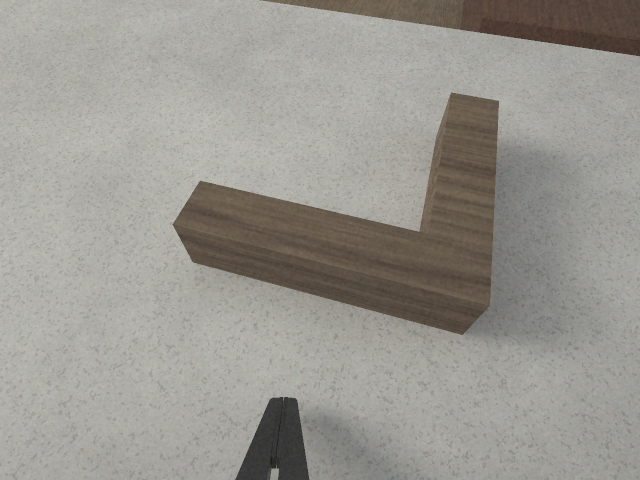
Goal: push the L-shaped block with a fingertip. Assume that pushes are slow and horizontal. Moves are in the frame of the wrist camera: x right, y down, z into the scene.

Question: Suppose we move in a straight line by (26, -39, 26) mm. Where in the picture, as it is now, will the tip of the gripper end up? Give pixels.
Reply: (360, 264)

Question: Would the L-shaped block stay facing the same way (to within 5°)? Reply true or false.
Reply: true
